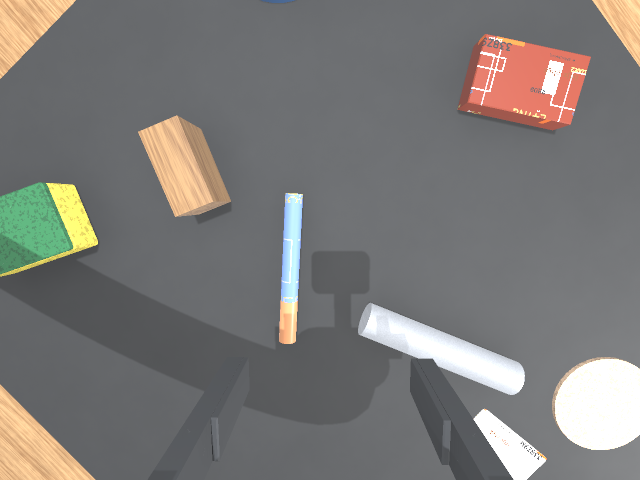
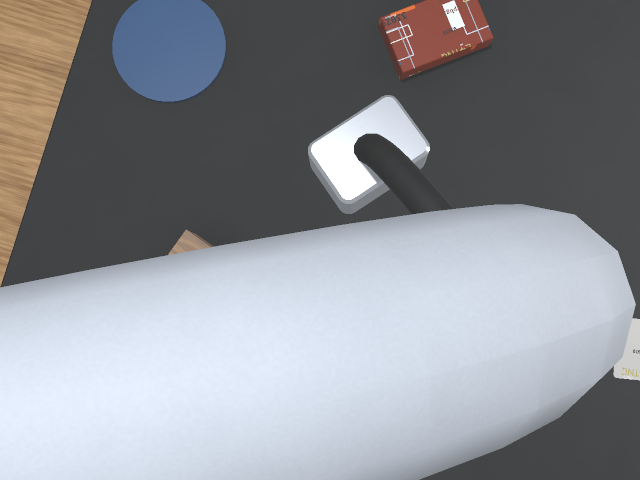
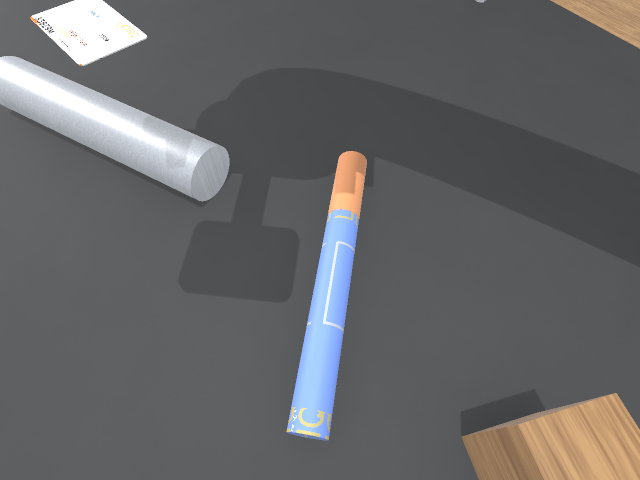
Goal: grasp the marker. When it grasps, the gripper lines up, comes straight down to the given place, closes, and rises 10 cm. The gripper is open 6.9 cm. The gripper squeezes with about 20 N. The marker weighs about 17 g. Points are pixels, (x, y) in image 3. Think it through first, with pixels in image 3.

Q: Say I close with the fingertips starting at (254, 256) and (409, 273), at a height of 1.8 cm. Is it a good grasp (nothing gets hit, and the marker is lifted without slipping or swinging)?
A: Way in: clear.
Between the pads: nothing. They close 0.2 cm short of it.
Answer: No.
